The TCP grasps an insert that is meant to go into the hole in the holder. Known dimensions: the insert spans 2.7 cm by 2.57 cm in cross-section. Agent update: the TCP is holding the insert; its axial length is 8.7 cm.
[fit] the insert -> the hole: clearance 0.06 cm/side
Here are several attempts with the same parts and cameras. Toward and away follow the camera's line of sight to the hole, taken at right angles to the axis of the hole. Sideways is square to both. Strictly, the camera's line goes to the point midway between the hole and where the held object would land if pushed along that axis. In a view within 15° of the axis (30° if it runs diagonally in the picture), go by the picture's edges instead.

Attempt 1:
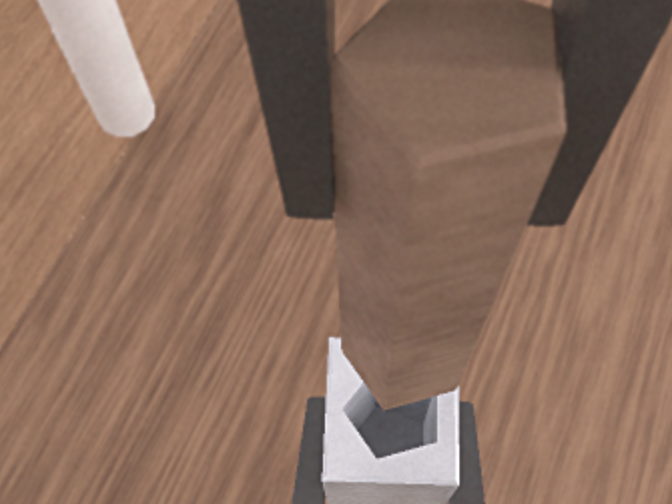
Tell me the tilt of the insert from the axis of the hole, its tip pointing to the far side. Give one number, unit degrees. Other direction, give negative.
0.0

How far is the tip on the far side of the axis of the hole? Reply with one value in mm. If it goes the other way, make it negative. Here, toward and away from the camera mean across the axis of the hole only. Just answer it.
0.0

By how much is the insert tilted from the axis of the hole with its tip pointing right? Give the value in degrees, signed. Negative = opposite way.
0.0

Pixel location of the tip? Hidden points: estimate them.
(404, 355)

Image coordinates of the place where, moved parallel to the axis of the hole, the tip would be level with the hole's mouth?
(394, 410)

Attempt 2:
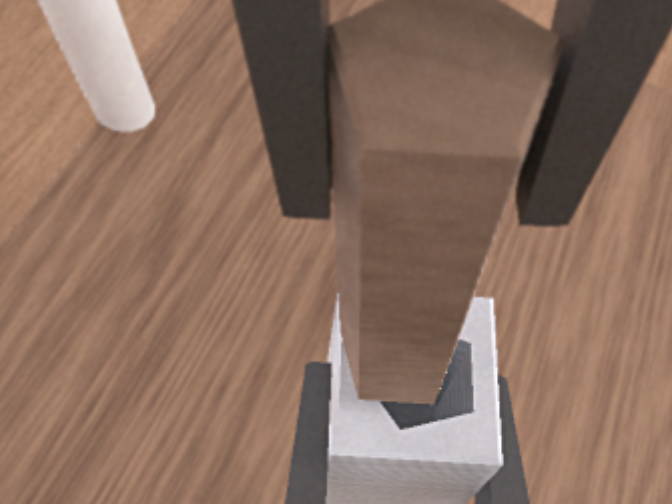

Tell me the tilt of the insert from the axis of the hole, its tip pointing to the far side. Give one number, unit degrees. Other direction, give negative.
7.1

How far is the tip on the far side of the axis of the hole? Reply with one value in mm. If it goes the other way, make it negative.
0.9

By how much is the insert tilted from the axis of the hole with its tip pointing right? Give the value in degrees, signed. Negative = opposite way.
3.5

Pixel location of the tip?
(398, 354)

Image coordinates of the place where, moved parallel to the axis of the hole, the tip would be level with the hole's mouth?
(396, 360)

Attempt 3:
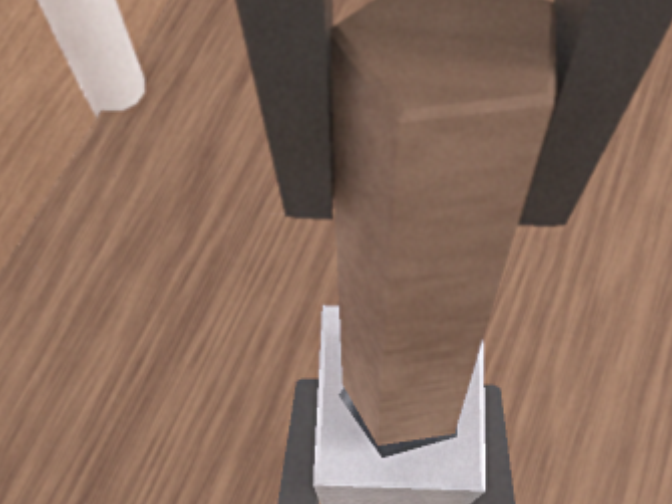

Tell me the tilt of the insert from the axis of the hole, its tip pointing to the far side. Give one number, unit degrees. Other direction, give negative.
-10.5

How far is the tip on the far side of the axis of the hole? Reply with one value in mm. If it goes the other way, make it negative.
-0.4

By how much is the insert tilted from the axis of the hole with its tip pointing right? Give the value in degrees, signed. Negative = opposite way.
2.7

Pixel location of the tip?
(405, 394)

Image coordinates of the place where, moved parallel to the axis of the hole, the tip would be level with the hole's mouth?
(404, 399)

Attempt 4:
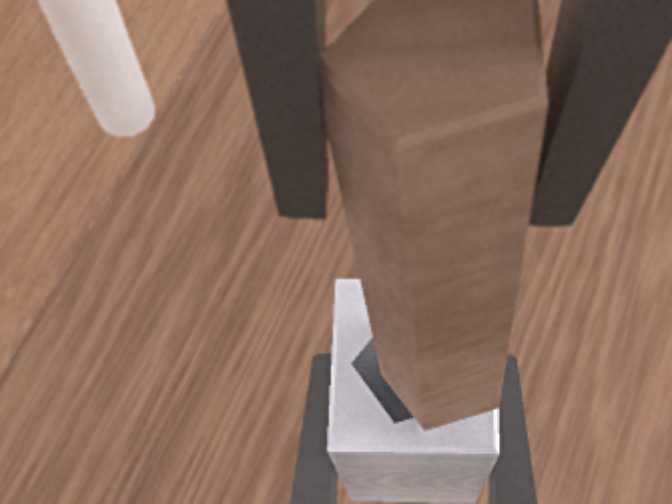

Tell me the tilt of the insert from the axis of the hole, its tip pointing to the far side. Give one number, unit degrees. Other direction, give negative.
-4.3

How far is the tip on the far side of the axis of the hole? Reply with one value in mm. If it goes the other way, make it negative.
-3.2

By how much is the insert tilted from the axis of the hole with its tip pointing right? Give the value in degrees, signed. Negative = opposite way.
3.2

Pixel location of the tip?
(444, 375)

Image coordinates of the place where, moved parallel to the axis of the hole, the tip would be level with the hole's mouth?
(444, 379)

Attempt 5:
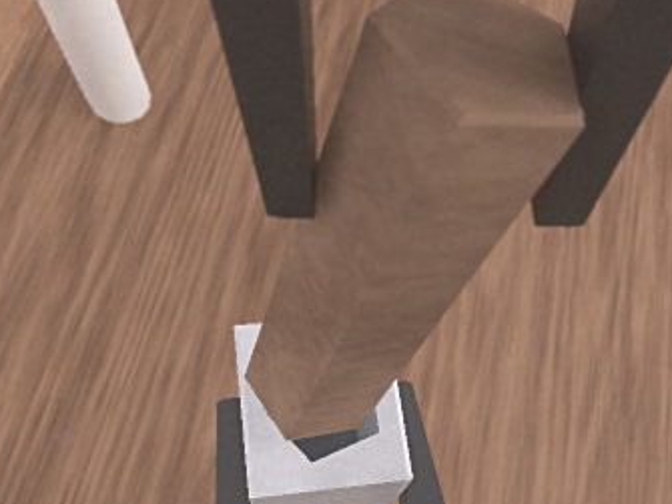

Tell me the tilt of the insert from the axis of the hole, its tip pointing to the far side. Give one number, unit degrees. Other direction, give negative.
-9.4

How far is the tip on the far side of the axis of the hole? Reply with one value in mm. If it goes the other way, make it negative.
-1.7

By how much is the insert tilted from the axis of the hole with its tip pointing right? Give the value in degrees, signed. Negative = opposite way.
-11.2

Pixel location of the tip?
(308, 388)

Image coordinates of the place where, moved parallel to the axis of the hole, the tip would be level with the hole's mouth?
(307, 407)

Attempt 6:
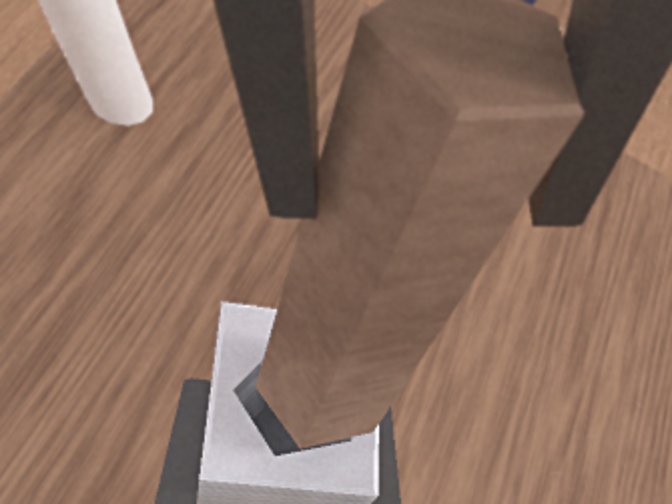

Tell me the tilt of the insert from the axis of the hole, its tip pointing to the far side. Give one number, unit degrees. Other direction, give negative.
-4.4

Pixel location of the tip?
(319, 394)

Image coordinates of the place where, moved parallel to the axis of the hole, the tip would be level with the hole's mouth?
(316, 402)

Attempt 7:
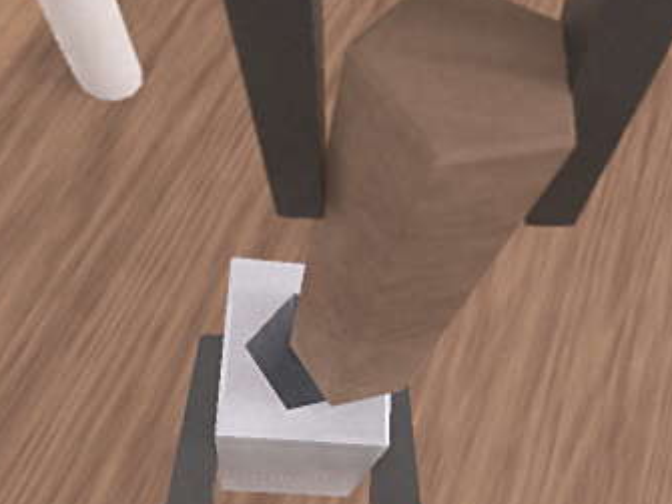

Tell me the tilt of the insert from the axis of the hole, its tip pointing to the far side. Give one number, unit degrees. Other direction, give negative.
0.2

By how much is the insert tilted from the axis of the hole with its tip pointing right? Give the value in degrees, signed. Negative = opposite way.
-0.1

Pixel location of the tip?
(352, 352)

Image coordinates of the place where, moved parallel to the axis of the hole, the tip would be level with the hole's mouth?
(351, 355)

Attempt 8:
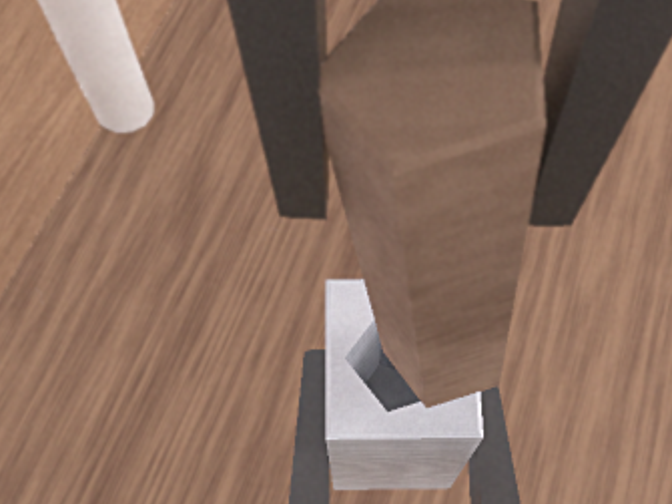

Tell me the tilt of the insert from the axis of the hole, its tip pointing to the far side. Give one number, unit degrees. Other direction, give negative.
2.7

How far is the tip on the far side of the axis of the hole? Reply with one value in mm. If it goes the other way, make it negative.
-2.6

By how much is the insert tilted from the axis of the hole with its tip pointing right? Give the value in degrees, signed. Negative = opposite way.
7.4

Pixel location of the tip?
(446, 352)

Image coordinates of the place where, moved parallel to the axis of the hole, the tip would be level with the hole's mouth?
(438, 375)
